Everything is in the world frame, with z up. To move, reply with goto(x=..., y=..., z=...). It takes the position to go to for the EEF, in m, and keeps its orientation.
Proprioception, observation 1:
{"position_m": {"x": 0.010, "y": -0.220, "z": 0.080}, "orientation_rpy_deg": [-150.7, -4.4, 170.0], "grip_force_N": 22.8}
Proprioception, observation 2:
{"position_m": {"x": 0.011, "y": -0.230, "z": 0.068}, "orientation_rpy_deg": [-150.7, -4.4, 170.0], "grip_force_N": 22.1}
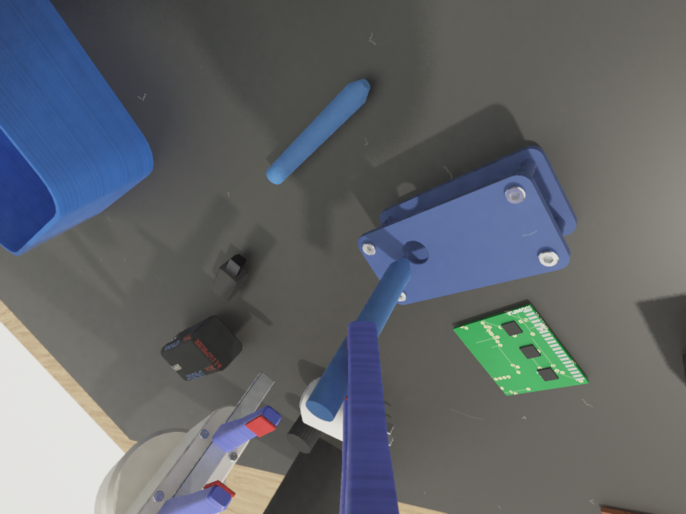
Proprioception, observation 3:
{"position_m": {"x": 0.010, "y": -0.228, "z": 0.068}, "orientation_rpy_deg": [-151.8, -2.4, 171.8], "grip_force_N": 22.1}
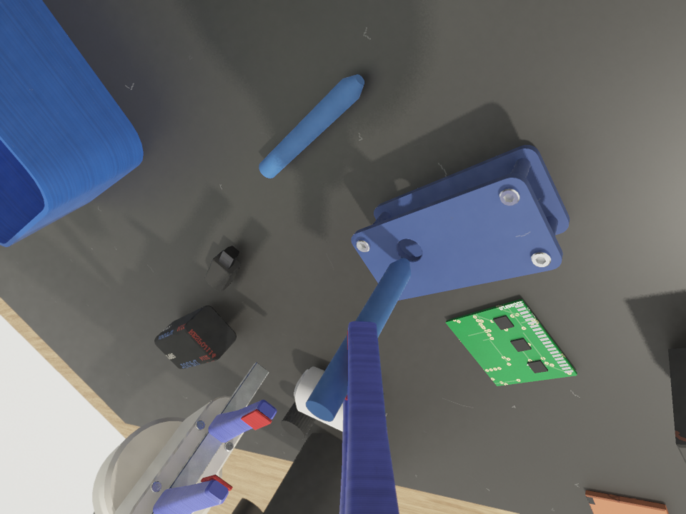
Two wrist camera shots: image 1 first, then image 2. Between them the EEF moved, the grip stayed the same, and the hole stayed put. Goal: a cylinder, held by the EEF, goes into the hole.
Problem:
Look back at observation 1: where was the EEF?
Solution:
{"x": 0.010, "y": -0.220, "z": 0.080}
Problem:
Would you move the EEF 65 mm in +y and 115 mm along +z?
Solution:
goto(x=0.010, y=-0.163, z=0.183)
